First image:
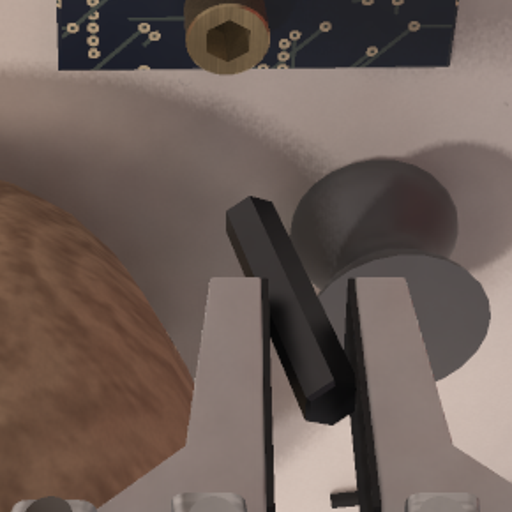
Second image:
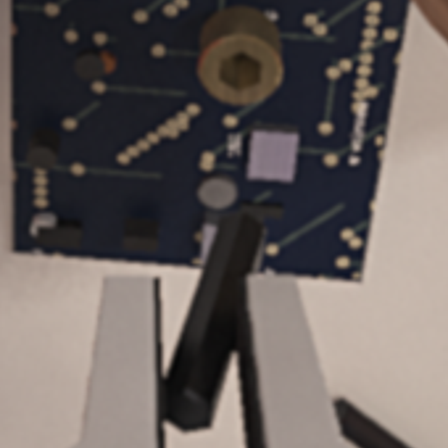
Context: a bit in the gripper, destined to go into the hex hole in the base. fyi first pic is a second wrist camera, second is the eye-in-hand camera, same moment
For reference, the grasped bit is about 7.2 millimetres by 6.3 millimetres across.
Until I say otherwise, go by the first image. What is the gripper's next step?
Swing the bit's tail end 12 degrees to the left, pivoting on its leading end. Twist it 2 degrees clockwise, as seen from its tail end. Shift the bit 1.2 mm nearer to the camera. Then slide it straight in.
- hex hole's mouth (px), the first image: (228, 41)
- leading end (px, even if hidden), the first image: (248, 214)
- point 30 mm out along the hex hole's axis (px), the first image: (243, 158)
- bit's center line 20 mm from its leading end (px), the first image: (297, 325)
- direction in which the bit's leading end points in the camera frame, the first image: [-0.28, -0.46, 0.84]
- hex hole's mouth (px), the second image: (240, 71)
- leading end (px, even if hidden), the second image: (243, 230)
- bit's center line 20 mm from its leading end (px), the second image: (209, 336)
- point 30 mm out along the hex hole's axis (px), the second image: (241, 188)
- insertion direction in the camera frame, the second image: [0.08, -0.46, 0.88]
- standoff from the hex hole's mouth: 40.3 mm
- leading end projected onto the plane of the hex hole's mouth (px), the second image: (241, 65)
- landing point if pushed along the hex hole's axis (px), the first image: (227, 47)

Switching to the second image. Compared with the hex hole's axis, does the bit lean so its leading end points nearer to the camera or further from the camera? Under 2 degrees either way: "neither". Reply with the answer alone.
neither
